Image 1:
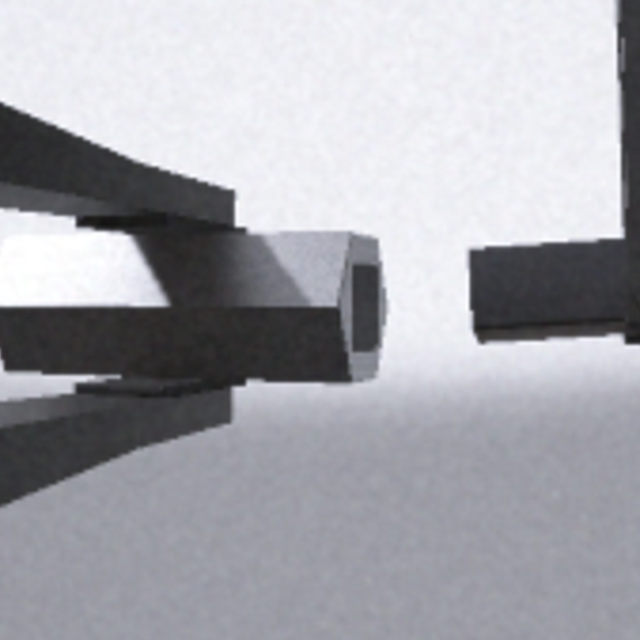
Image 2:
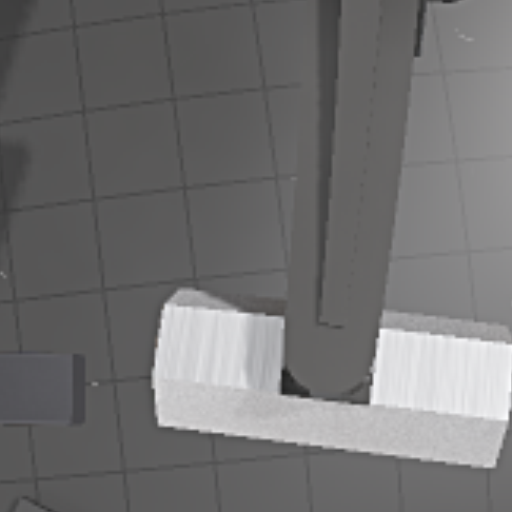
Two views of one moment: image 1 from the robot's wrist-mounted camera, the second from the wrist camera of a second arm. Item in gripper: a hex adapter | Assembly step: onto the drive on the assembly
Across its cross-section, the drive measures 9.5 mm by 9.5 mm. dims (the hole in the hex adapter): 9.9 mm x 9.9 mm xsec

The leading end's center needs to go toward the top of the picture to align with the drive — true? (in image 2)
No
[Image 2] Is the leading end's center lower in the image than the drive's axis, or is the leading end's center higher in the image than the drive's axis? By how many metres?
Higher, 0.005 m
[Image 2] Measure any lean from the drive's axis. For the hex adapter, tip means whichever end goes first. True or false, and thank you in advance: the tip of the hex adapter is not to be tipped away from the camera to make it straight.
True
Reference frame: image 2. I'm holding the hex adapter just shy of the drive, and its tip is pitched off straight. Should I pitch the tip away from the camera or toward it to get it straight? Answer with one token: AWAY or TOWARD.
TOWARD
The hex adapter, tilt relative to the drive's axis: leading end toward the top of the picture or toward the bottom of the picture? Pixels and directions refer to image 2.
Up
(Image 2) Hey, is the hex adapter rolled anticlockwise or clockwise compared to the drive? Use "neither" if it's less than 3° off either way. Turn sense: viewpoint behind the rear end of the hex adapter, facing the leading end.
Clockwise
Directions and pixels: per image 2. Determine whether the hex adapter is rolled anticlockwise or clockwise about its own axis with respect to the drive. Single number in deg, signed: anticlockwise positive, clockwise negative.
-11
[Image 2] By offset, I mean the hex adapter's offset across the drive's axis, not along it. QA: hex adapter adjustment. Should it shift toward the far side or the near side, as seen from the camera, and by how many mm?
Near side, 2 mm
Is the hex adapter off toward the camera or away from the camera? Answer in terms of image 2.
away from the camera
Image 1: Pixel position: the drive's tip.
(473, 297)
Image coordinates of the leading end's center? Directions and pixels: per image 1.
(365, 307)
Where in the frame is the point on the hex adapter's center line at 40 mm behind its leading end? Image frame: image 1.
(58, 305)
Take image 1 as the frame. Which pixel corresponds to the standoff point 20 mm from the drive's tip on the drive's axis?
(303, 308)
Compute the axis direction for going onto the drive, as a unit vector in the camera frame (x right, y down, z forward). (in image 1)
[0.99, -0.06, -0.15]
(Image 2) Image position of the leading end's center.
(167, 355)
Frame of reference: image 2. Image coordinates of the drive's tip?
(79, 389)
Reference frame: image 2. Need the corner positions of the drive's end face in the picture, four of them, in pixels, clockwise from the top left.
(72, 353), (85, 355), (84, 423), (71, 426)
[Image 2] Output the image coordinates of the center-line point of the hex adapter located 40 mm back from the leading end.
(465, 391)
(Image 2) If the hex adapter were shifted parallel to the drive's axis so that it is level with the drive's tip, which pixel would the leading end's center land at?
(81, 354)
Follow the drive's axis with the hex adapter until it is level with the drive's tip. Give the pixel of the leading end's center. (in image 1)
(470, 300)
